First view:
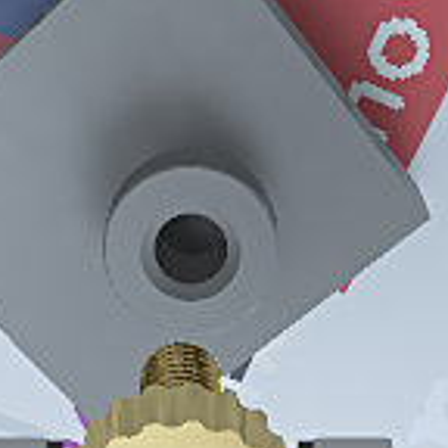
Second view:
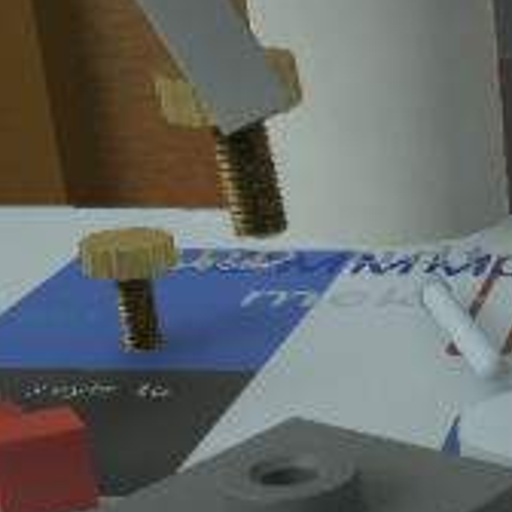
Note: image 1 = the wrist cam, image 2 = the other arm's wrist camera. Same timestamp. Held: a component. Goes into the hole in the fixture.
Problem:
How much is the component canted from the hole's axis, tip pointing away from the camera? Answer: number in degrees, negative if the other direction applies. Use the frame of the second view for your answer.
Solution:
+2
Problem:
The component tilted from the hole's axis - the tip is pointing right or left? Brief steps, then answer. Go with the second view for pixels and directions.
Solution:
Tip at (261, 231)
10 mm back along its center line: (249, 178)
If it were straight, that would be at (254, 177)
The difference has a component of 4.8 px left
At about 5.79 px/mm, that's 4.8 / 5.79 = 0.8 mm
Its rear end leans asin(0.8 / 10) = 5° that way, so its tip points right
Final answer: right
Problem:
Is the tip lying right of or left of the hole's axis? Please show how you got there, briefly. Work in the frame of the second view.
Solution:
Tip at (261, 231), hole at (289, 469)
Gap along the axis ≈ 47.8 mm
Pushed straight in, it lands at (293, 469)
Its miss has a component of 4.3 px right
Scale that way ≈ 5.34 px/mm
Offset = 4.3 / 5.34 = 0.8 mm
Final answer: right
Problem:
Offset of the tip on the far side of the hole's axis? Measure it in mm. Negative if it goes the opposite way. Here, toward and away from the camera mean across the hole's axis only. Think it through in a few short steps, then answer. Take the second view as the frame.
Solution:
The second view: tip at (261, 231), hole at (289, 469)
The first view: tip at (181, 376), hole at (190, 253)
Let g be the gap along the axis, d the offset away from the second view's camera, and s the offset to the right in the second view
s ≈ 0.8 mm
In the second view it looks 44.0 mm out along the axis: 0.92 g + 0.39 d = 44.0
In the first view it looks 0.0 mm across the axis (right is positive): -1.0 d + 0.01 s = 0.0
Solving: g = 47.8 mm, d = 0.0 mm
Final answer: 0.0
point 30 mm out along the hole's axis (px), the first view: (185, 327)
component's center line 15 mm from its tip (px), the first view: (181, 441)
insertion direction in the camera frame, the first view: [0.03, -0.52, 0.86]
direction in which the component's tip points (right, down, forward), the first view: [0.00, -0.59, 0.81]
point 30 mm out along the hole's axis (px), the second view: (269, 324)
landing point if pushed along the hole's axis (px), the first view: (190, 248)
